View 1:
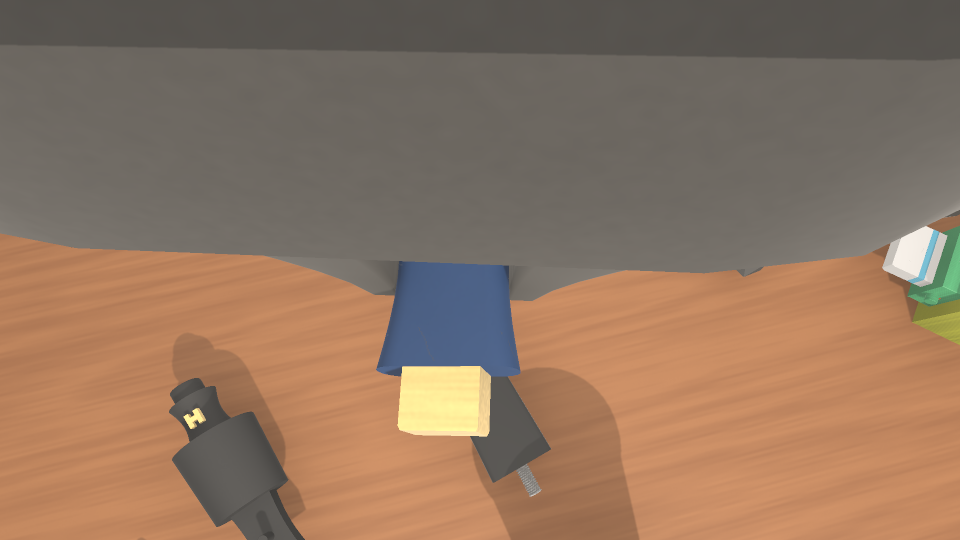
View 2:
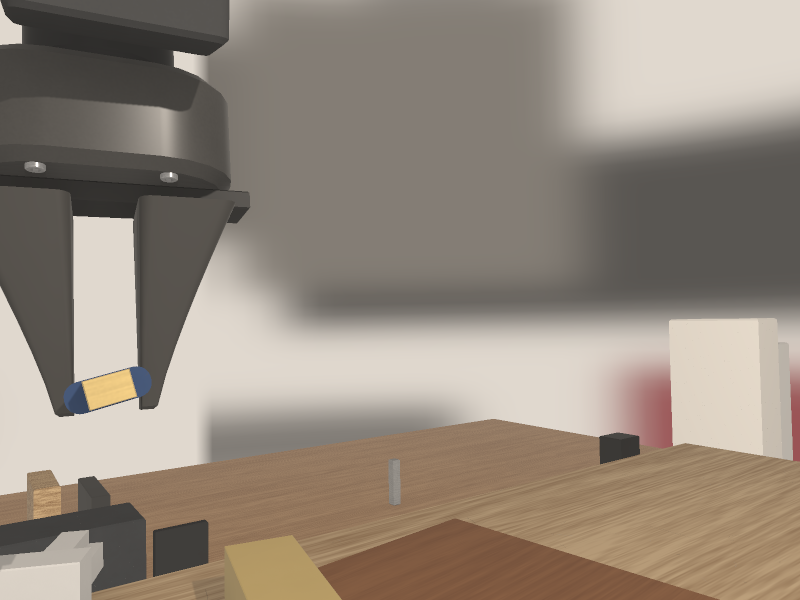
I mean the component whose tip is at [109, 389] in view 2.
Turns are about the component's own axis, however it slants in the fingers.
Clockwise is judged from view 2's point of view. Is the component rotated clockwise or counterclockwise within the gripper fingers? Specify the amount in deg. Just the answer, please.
Counterclockwise, 13°
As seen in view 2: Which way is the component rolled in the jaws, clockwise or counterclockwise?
Counterclockwise
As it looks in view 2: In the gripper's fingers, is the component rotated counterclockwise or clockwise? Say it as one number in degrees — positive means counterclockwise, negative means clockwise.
+13
